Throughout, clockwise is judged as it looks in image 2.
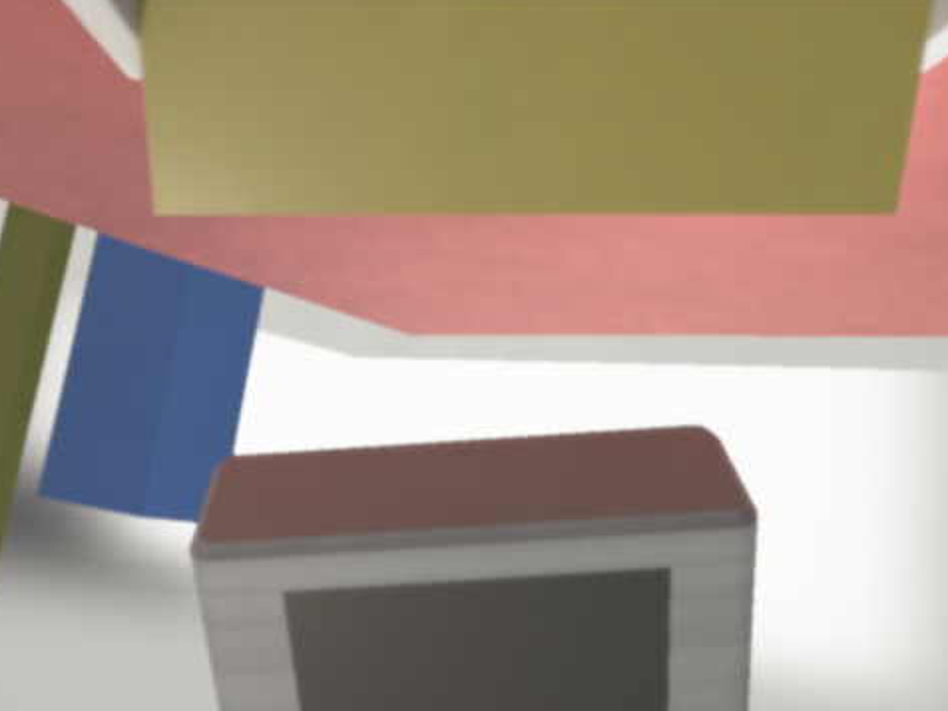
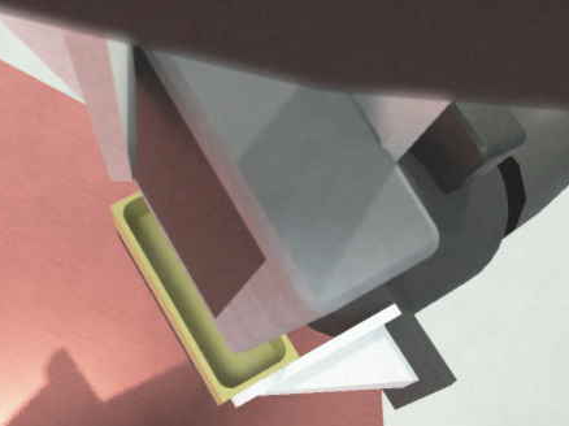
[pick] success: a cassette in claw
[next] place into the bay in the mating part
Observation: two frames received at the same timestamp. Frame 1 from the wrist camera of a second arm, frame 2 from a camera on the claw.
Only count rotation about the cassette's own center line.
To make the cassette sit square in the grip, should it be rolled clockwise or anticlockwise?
Clockwise
